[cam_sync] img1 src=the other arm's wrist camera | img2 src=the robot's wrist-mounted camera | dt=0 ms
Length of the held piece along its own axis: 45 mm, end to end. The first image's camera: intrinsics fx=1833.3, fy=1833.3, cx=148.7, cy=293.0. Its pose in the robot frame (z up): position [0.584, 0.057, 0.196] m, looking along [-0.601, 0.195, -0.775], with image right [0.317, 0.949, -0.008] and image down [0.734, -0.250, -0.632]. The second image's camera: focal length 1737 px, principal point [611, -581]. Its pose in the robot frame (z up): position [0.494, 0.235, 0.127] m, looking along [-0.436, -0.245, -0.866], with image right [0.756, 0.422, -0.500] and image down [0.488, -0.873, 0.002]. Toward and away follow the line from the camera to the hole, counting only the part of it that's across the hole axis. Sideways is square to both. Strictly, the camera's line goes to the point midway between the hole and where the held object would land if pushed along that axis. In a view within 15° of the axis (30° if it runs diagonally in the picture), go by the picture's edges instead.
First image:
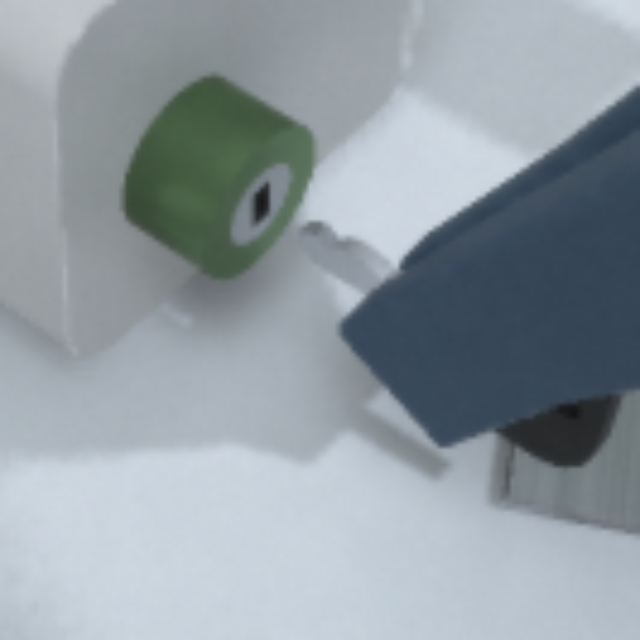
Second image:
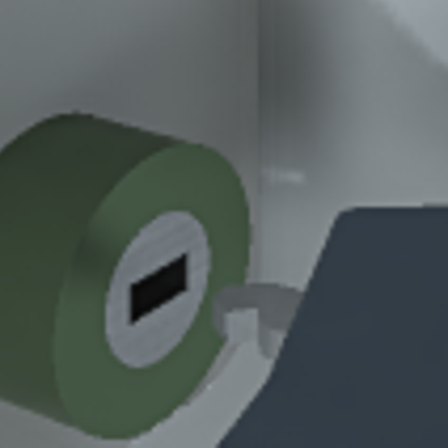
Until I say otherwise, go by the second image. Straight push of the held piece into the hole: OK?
Yes. It's lined up and straight, so slide it straight in.
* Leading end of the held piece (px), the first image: [302, 230]
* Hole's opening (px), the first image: [260, 204]
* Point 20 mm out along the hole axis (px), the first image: [384, 283]
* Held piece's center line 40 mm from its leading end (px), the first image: [570, 394]
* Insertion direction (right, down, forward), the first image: [-0.75, -0.51, 0.43]
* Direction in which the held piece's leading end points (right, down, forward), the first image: [-0.76, -0.50, 0.41]
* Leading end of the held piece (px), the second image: [221, 305]
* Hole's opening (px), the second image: [158, 287]
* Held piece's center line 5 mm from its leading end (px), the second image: [267, 319]
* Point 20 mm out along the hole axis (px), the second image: [345, 349]
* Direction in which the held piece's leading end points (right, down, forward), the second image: [-0.87, 0.03, 0.50]
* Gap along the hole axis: 7 mm
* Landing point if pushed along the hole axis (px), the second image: [159, 286]
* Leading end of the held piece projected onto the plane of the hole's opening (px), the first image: [261, 204]
